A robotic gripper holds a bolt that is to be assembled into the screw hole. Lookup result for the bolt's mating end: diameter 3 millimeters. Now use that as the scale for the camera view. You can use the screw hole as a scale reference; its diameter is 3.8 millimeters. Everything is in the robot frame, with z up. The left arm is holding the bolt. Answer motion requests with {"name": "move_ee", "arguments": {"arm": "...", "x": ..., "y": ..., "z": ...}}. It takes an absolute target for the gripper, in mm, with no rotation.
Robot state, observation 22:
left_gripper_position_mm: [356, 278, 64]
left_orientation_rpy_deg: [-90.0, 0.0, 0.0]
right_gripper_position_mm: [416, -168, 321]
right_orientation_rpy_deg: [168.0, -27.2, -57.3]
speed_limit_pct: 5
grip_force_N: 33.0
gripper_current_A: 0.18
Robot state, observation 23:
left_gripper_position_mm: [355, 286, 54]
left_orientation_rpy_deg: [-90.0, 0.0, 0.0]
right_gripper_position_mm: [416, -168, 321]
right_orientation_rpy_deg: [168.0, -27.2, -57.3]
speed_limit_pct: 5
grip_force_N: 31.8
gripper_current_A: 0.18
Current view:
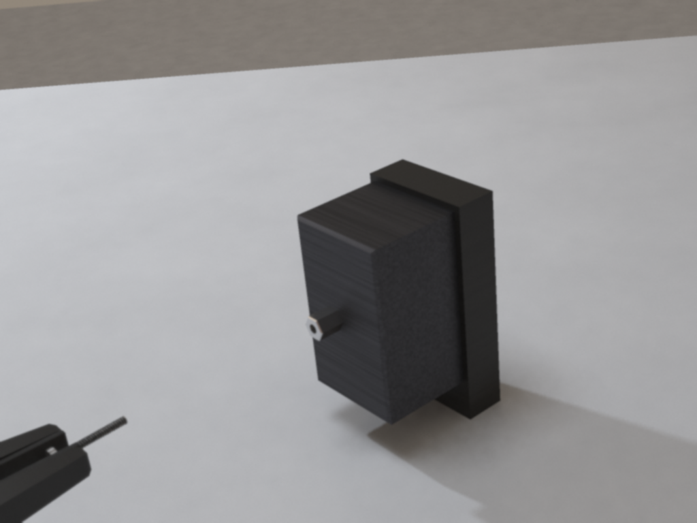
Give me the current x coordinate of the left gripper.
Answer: 355 mm

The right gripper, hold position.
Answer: {"name": "move_ee", "arguments": {"arm": "right", "x": 416, "y": -168, "z": 321}}
